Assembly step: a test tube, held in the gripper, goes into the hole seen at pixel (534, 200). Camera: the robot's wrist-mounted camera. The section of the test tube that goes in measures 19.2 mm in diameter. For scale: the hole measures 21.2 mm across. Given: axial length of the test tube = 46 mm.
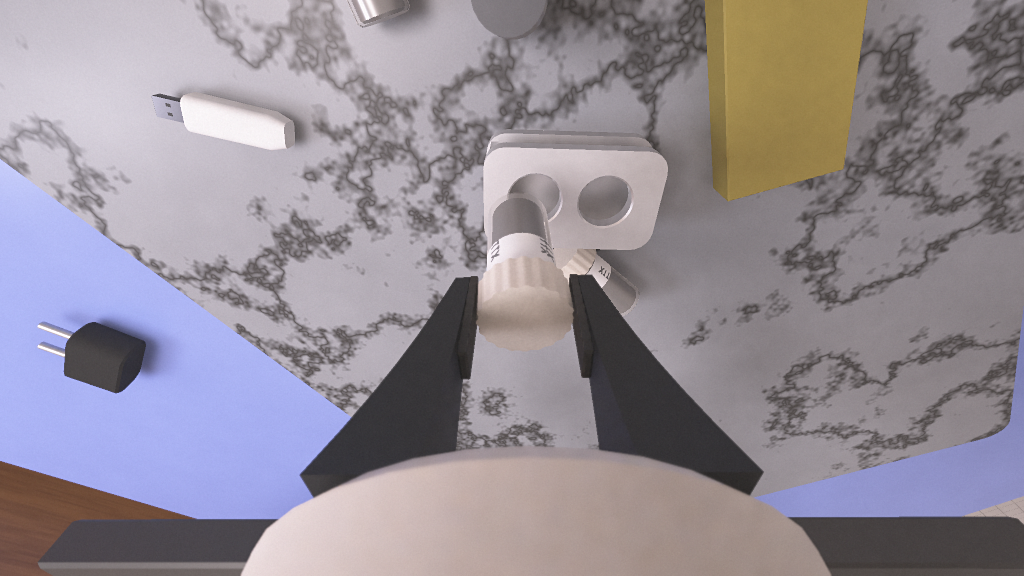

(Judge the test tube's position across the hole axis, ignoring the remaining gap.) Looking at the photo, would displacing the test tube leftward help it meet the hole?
No
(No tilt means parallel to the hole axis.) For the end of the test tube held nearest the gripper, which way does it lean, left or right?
right
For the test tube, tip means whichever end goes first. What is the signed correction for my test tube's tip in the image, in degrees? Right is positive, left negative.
2°
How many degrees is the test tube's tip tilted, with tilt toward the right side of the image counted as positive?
-2°
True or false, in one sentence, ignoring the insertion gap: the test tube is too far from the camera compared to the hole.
False, it is not too far from the camera.
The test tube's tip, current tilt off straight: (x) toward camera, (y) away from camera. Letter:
x
